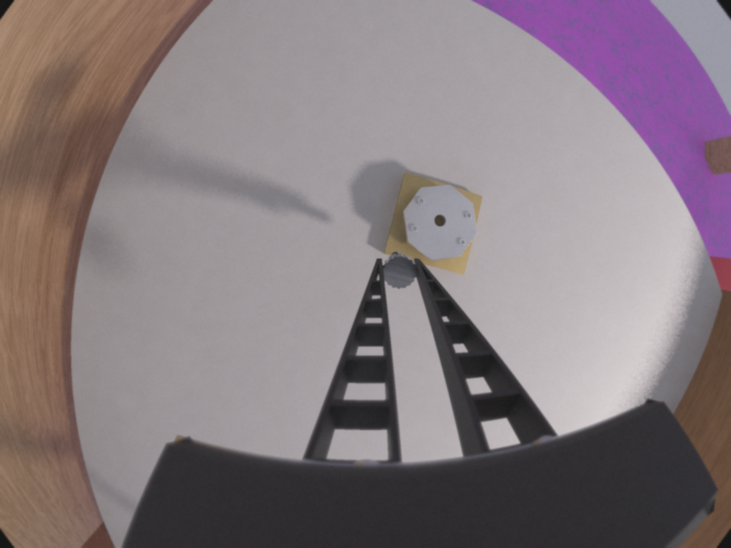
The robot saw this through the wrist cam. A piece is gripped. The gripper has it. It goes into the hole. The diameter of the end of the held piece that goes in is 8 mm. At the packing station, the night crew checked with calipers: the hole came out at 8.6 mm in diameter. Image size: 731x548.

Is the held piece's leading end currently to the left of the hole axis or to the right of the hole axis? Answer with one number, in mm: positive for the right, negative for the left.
-31.5
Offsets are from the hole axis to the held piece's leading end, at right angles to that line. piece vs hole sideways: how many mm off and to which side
31.5 mm, left
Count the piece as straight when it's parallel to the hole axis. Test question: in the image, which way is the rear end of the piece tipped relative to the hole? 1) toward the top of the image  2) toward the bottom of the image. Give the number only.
2
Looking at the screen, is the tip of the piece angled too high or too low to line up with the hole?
Too high
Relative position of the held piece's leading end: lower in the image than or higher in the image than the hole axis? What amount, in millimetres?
lower, 25.3 mm
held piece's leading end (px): [396, 256]
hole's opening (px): [440, 220]
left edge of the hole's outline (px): [434, 220]
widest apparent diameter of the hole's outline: 12 px
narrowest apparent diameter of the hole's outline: 12 px
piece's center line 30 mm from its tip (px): [399, 271]
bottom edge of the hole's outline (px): [440, 226]
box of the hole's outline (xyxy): [434, 214, 446, 226]
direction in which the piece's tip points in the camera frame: [0.04, -0.33, 0.94]
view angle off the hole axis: 14.8 degrees
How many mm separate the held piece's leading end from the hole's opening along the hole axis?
Can't tell exactly when looking along the axis: probably 0 to 11 mm. A look from the side would settle it.
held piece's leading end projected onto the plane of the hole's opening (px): [395, 256]
